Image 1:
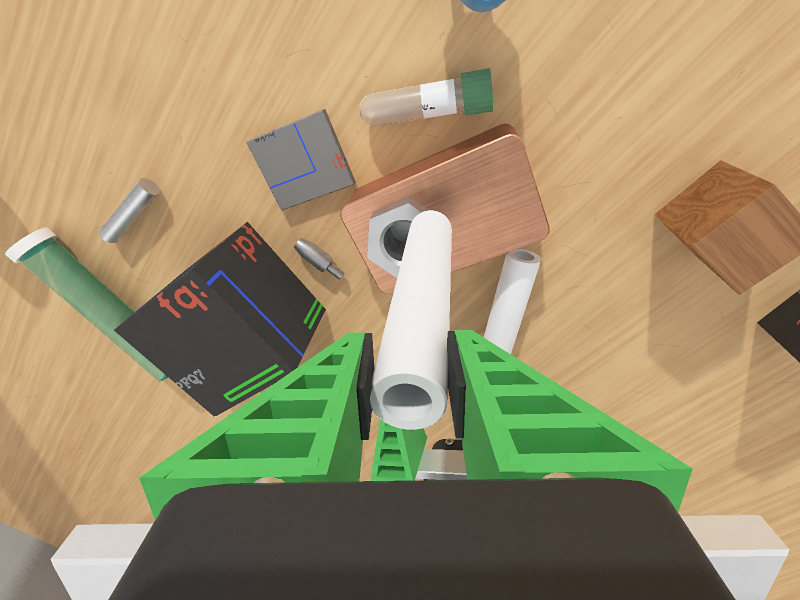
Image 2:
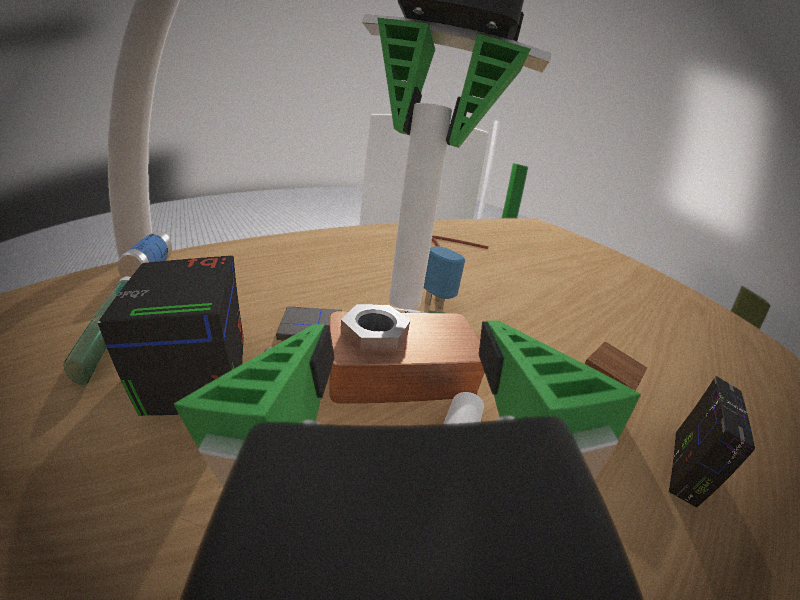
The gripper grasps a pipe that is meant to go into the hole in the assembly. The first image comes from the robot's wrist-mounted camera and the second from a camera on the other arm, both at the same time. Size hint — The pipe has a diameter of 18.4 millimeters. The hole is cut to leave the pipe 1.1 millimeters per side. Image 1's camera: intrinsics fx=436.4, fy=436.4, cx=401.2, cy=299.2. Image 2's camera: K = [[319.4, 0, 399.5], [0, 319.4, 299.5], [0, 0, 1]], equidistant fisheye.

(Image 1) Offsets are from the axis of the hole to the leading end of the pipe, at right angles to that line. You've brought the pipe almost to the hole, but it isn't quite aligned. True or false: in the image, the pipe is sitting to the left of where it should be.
False
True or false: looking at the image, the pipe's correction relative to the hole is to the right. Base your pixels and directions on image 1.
False
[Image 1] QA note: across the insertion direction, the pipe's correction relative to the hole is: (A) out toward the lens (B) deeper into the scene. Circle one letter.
B
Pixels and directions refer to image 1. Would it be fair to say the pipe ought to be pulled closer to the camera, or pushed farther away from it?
pushed
